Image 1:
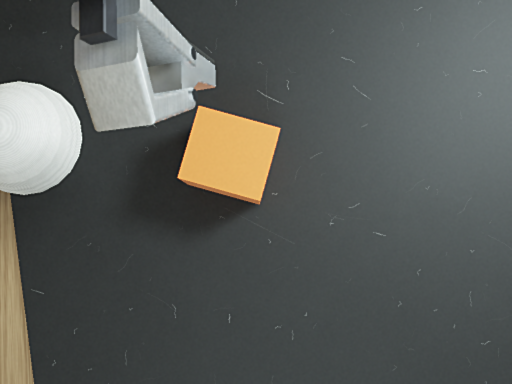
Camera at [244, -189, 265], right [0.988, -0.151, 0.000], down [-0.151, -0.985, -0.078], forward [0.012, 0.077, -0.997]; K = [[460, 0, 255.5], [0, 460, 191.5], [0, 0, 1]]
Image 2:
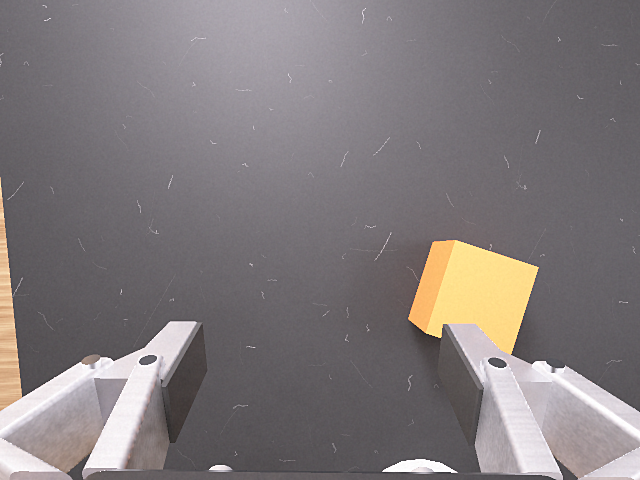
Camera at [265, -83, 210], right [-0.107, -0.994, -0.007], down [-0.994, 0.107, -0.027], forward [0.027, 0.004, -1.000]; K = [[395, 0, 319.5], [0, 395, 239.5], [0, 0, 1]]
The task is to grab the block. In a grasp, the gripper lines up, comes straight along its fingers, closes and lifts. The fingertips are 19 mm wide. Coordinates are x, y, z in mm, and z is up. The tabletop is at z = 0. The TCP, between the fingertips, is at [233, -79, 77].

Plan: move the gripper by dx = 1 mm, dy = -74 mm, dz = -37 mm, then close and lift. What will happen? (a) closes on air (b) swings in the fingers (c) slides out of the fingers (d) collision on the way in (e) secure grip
a

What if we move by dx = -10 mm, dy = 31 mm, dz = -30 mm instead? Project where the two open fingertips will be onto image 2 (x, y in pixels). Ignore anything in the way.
[154, 361] and [345, 363]

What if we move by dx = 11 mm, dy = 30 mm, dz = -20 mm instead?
[139, 313] and [342, 315]

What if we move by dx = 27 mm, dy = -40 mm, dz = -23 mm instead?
[317, 253] and [515, 255]
